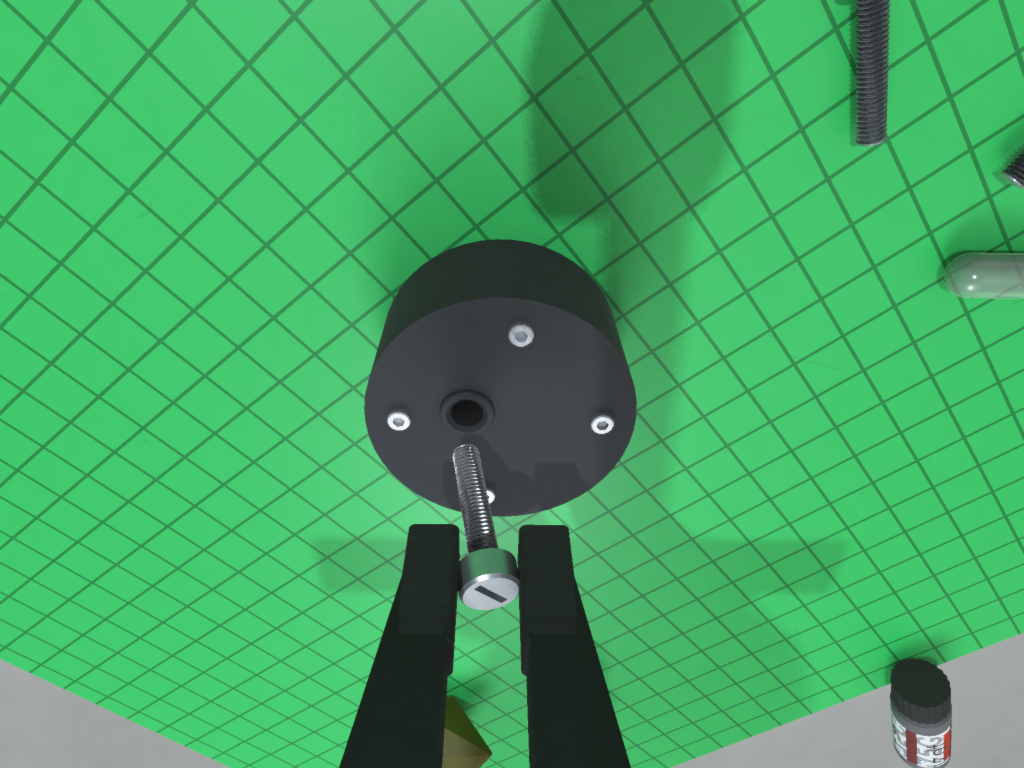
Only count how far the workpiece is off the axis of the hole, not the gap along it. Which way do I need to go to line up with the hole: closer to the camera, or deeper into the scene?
Closer to the camera.
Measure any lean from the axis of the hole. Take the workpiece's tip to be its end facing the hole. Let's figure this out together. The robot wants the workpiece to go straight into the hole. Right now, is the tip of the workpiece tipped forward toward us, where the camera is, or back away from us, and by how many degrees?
Forward toward us, 7 degrees.
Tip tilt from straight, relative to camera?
7° toward the camera.
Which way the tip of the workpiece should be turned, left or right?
It should be turned to the right.
